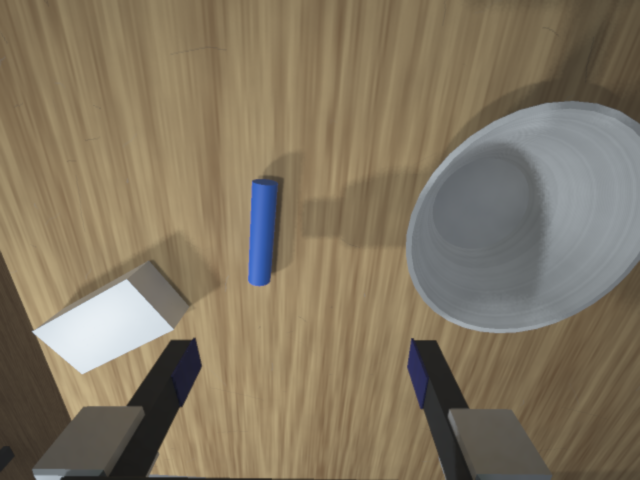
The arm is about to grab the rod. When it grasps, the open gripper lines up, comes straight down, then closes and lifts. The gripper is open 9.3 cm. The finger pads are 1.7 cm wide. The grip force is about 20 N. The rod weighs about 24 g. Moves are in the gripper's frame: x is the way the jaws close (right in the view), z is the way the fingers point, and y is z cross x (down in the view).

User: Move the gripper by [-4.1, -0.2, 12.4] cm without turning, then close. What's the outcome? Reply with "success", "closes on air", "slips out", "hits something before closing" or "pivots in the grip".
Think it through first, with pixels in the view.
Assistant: Open fingertips: [209, 238] and [320, 238]
Their height above the table: 0.9 cm
Way in: clear.
The fingers overlap it by 1.0 cm from their tips.
Width at the pads: 2.1 cm
Once gripped, the pads press on it head-on.
Weight: about 24 g
Center of mass: [262, 234], 0.4 cm horizontally from the middle of where it's gripped
The pads can hold that.
Answer: success
